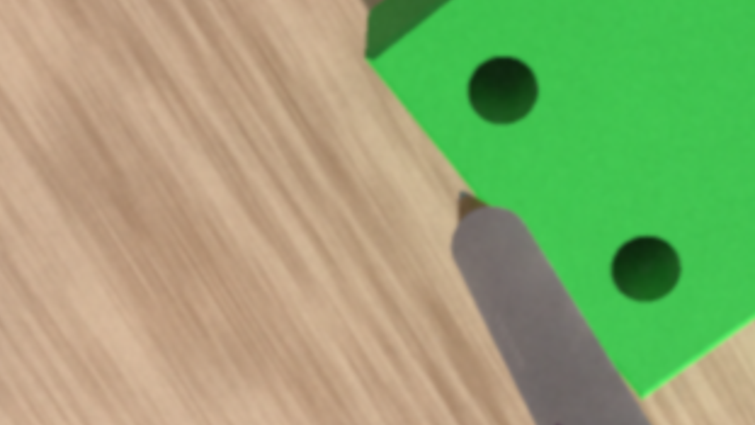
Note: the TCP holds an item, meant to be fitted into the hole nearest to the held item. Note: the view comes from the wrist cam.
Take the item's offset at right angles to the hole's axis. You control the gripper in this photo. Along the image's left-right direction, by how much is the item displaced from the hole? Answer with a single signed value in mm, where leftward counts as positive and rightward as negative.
+6.2 mm

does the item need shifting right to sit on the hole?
yes

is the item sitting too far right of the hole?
no

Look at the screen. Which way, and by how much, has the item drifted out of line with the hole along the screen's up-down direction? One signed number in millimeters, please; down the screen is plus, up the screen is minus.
+6.7 mm

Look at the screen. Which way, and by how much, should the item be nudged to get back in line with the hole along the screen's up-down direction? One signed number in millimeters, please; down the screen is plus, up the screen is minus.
-6.7 mm

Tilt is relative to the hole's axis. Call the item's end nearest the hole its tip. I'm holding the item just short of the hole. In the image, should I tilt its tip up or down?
Down

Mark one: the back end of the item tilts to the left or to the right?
right

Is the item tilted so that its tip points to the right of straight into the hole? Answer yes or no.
no

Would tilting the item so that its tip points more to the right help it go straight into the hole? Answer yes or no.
yes
